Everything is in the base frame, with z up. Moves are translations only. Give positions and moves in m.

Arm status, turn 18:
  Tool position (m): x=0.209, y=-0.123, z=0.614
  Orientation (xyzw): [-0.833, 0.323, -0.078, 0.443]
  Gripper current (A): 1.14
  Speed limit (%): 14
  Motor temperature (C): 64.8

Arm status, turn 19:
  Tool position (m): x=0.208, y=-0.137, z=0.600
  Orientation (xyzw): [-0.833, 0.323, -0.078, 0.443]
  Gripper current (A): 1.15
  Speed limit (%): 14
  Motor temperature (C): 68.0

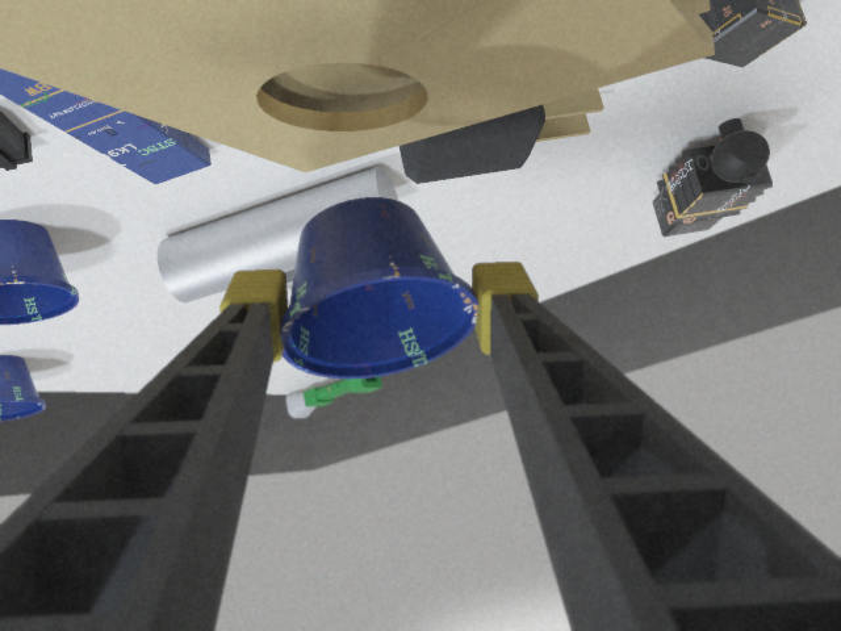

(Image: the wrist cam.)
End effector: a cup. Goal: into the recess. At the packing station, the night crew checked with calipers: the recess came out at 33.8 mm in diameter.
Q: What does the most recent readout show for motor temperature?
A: 68.0 C
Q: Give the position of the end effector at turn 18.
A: x=0.209, y=-0.123, z=0.614
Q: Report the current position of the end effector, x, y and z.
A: x=0.208, y=-0.137, z=0.600
